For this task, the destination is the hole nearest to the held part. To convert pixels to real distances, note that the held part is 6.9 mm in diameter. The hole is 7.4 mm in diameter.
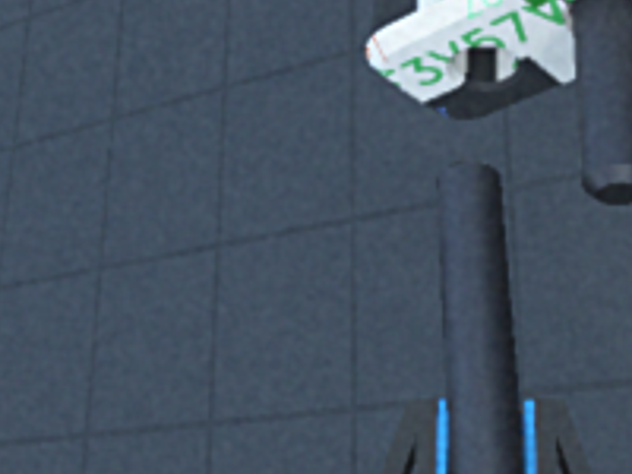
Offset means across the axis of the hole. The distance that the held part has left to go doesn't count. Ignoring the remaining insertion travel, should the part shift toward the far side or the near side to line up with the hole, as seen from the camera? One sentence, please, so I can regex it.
It should shift toward the near side.

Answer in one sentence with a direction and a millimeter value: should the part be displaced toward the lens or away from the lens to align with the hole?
It should be displaced 2.1 mm toward the lens.
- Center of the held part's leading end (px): [468, 170]
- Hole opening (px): [485, 68]
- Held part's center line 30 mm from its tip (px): [486, 454]
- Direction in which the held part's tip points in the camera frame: [-0.07, -0.79, 0.61]
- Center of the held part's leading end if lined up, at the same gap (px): [484, 160]
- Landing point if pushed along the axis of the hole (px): [469, 79]
